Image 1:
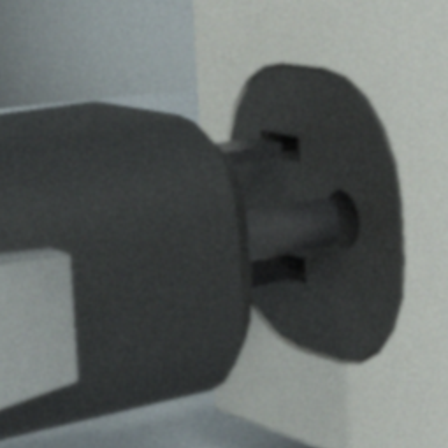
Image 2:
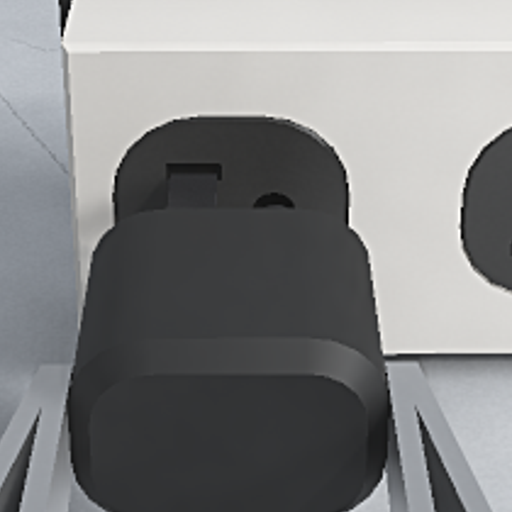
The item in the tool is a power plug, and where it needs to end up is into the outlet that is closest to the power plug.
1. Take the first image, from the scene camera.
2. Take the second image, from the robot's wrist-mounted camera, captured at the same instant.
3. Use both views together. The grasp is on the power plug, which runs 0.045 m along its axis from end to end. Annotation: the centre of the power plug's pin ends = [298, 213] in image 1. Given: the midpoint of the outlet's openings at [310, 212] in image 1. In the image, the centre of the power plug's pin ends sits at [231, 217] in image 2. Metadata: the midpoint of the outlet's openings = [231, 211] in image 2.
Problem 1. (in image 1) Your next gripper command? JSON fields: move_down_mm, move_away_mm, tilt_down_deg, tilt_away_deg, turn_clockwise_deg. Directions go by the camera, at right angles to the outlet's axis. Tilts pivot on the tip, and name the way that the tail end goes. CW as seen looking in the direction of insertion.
{"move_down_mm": 0.0, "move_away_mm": 0.1, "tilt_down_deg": 0, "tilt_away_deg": 0, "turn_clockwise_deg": 0}
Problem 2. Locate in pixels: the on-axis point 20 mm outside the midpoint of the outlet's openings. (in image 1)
[137, 242]
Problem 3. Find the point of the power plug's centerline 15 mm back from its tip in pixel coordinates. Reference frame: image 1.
[169, 237]
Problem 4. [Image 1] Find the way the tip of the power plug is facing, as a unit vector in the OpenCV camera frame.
[0.79, -0.10, 0.60]
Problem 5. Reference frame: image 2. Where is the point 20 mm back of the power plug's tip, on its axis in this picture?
[230, 307]
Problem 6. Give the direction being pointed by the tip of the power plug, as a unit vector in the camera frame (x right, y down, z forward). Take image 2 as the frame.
[-0.02, -0.41, 0.91]
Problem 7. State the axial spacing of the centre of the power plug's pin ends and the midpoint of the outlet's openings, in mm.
1
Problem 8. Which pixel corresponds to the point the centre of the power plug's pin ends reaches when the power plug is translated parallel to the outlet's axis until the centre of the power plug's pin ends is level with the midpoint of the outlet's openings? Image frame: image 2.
[231, 211]
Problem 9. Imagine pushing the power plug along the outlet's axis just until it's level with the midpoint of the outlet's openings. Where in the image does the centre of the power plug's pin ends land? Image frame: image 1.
[310, 211]
